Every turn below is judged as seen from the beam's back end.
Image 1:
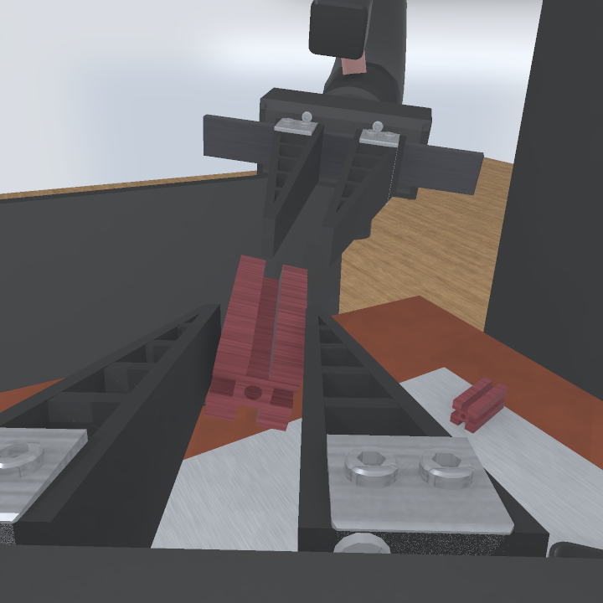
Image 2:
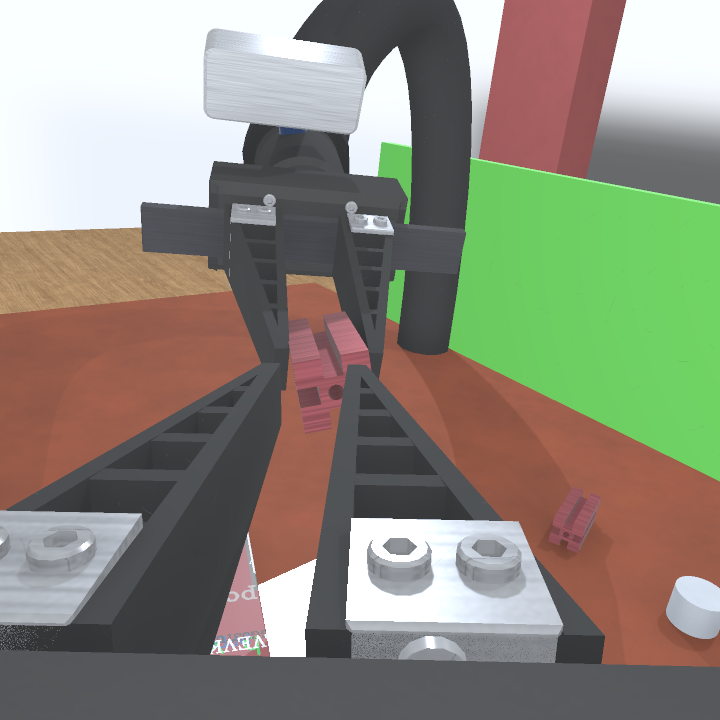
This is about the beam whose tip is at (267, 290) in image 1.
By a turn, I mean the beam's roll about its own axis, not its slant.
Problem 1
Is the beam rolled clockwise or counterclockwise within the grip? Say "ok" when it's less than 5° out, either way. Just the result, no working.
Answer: Clockwise
